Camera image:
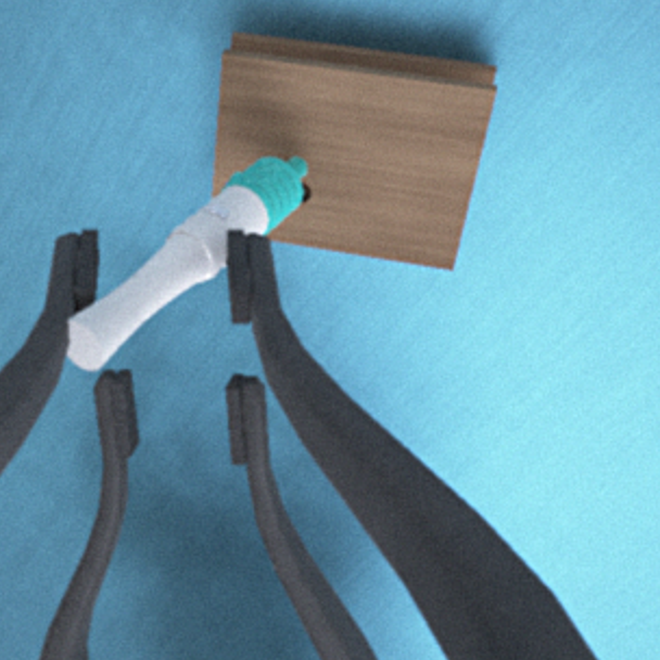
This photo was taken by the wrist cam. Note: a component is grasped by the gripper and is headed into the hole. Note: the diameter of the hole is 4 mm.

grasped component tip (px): x=298, y=166
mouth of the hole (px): x=299, y=192
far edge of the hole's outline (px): x=296, y=202
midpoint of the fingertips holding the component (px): x=162, y=244
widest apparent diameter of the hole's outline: 24 px
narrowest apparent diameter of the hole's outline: 21 px
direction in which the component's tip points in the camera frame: [0.58, -0.48, 0.66]
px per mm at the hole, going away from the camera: 5.2

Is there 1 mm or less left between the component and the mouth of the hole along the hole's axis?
yes
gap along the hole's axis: 0.8 mm
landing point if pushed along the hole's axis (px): x=299, y=164

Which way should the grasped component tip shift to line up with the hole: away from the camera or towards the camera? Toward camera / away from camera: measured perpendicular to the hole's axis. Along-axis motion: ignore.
away

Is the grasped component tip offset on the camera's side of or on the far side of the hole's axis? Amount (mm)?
camera's side, 5.2 mm

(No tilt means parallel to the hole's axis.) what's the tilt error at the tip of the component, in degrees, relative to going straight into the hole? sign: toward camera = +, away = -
+4.7°

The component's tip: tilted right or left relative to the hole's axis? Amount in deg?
right, 20.7 degrees

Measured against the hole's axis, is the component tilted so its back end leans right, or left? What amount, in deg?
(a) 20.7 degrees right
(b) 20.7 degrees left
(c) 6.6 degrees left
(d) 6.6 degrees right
b

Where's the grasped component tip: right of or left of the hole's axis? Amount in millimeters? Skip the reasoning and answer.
left, 1.4 mm
